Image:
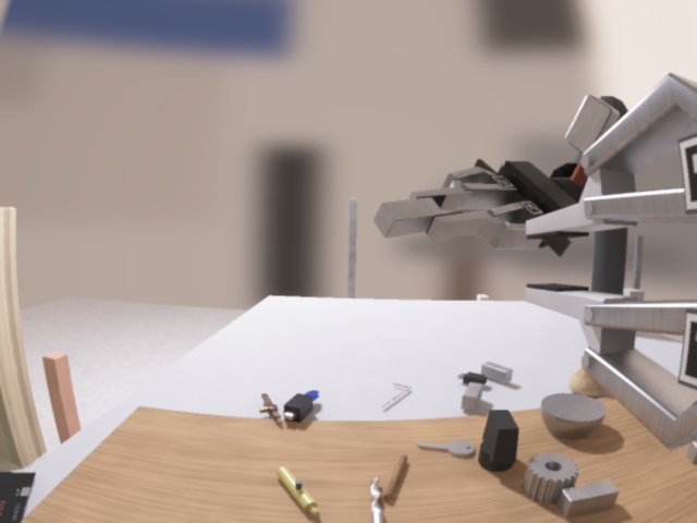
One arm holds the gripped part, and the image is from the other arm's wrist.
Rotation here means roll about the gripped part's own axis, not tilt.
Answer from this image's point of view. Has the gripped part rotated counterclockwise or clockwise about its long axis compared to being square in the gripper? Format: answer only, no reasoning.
Clockwise
